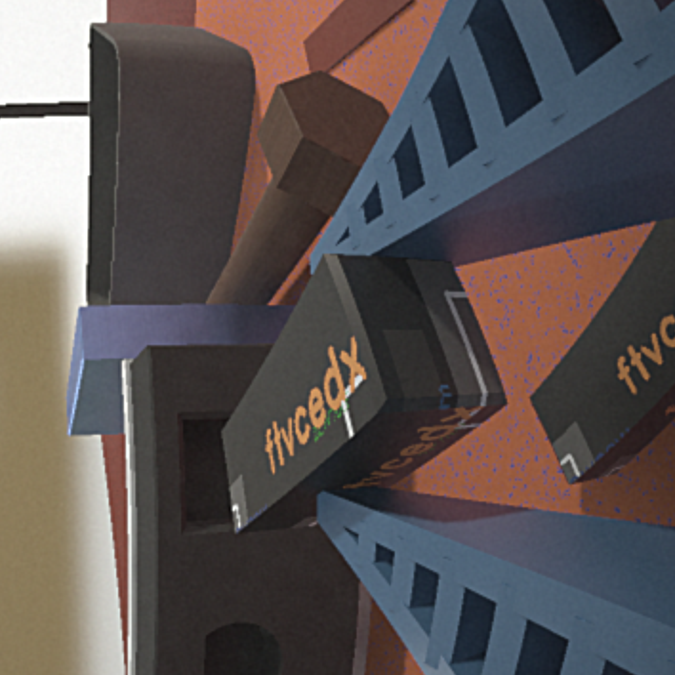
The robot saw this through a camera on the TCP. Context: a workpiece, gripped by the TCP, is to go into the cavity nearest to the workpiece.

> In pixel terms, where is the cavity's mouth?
[236, 470]
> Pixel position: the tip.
[275, 479]
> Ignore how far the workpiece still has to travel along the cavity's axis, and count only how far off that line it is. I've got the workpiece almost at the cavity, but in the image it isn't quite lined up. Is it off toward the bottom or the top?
bottom
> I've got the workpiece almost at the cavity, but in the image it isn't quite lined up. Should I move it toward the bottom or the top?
top
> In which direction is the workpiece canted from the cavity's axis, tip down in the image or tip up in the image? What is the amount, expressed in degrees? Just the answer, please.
19° down
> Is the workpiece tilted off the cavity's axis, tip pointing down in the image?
yes
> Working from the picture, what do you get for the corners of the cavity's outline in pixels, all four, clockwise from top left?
[184, 419], [280, 415], [284, 519], [187, 527]
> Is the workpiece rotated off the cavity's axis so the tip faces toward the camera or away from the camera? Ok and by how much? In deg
5° away
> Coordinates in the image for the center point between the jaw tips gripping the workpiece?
[342, 387]
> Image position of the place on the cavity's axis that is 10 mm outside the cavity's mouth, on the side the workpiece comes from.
[253, 470]
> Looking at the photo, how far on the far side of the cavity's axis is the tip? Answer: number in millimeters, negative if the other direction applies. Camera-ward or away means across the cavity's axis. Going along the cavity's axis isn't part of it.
-6.9
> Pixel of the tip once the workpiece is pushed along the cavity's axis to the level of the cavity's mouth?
[208, 475]
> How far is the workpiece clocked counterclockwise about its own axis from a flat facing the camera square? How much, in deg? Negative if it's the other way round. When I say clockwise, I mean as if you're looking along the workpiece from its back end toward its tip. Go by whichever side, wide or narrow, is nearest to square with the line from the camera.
-35
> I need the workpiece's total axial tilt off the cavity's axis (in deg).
20
